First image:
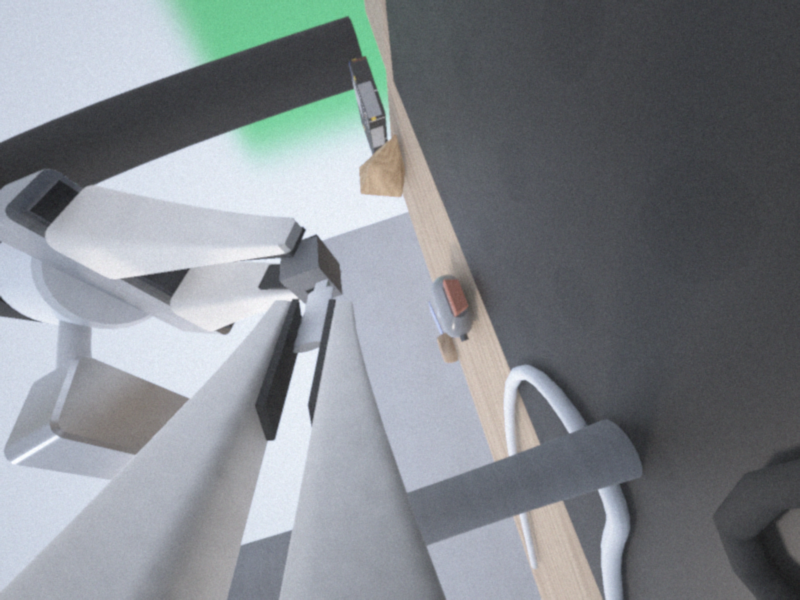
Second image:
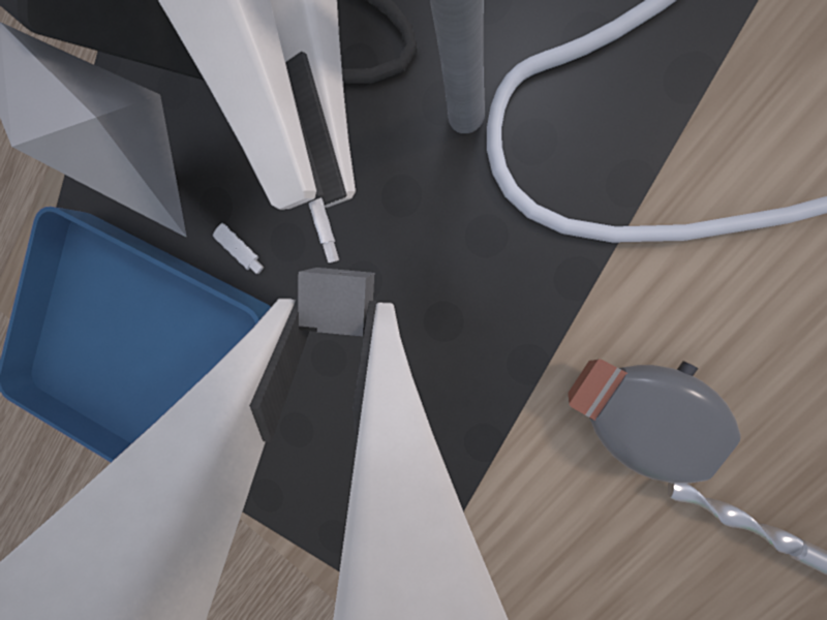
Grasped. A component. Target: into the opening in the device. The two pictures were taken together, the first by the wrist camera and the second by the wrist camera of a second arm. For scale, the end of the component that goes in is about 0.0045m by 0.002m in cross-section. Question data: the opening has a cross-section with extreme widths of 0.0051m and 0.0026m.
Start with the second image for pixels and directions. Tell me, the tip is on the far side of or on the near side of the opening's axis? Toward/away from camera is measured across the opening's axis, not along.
Far side
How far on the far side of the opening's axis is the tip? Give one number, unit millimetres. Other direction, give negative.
7.2
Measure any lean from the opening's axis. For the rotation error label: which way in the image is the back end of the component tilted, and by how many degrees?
Left, 19°
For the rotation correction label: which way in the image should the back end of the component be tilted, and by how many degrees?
Right, 19°
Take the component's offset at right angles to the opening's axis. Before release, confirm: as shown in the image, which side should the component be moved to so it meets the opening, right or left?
Right
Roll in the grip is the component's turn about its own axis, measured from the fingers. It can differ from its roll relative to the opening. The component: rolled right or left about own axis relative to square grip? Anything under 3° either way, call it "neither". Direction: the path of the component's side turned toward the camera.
Right
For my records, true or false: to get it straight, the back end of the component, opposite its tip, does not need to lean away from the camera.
True
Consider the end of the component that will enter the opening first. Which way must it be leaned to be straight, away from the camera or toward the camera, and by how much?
Away from the camera, 5°
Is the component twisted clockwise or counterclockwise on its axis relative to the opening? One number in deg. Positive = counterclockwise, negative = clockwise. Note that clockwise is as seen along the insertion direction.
0
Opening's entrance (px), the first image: [313, 290]
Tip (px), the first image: [323, 283]
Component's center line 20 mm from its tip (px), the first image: [314, 319]
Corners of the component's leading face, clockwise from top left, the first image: [316, 282], [327, 278], [330, 283], [318, 287]
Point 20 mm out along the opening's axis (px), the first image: [315, 338]
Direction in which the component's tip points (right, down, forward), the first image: [-0.06, -0.61, 0.79]
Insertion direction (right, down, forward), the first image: [-0.18, -0.81, 0.55]
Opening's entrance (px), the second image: [343, 272]
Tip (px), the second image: [333, 261]
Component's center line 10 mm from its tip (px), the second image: [323, 228]
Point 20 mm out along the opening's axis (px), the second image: [346, 198]
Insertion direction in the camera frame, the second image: [-0.09, 0.97, 0.23]
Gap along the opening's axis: 2.4 mm
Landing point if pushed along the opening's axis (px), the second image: [333, 269]
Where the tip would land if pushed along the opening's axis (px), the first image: [323, 277]
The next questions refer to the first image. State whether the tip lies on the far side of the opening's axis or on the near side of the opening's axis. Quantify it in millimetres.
7.0 mm to the near side
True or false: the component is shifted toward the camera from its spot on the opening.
True
